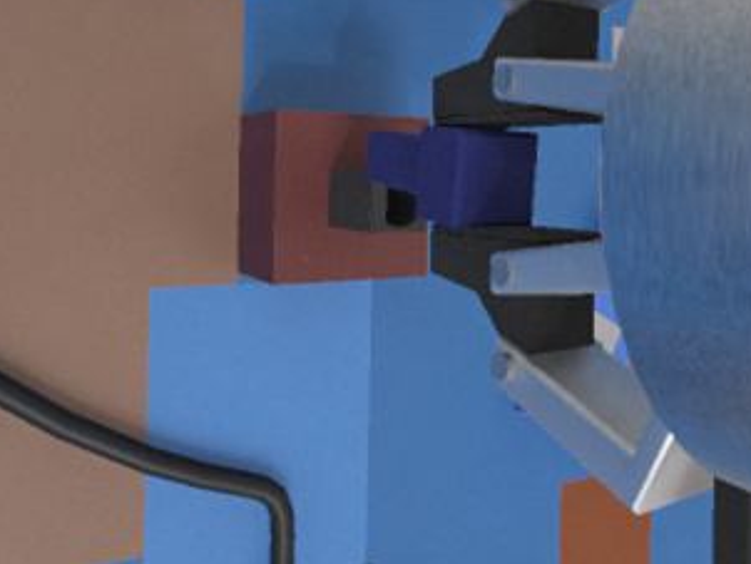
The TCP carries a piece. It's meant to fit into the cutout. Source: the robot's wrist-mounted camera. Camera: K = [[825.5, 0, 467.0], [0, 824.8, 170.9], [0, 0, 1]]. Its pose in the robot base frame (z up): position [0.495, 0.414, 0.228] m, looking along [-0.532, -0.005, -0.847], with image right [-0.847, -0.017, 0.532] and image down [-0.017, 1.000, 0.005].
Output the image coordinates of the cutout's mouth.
[400, 200]
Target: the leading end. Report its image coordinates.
[380, 156]
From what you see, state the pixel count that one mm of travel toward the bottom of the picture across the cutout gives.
4.2
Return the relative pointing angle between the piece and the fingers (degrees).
8 deg
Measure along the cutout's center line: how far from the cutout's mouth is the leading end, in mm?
4.7 mm
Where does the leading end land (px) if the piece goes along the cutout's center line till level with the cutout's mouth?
[371, 156]
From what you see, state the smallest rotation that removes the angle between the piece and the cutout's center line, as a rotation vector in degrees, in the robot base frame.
[5, -1, 0]
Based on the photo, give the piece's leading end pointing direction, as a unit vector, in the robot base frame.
[-0.01, -0.09, -1.00]
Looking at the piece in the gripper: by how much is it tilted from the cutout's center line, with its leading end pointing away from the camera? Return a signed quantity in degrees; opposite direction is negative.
0
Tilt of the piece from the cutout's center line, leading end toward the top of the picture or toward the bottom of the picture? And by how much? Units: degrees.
up, 5 deg
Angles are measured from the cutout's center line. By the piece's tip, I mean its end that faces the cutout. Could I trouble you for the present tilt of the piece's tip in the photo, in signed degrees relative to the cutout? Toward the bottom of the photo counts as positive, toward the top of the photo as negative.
-5°
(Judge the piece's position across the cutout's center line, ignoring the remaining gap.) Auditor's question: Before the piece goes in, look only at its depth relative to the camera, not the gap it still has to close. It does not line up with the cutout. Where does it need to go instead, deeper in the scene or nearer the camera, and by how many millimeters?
Deeper in the scene, 7.8 mm
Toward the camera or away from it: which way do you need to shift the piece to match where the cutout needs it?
Away
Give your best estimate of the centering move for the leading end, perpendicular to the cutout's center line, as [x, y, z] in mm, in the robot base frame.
[-7.6, 10.1, 0.0]
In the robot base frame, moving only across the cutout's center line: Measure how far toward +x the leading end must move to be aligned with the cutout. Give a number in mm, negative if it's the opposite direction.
-7.6
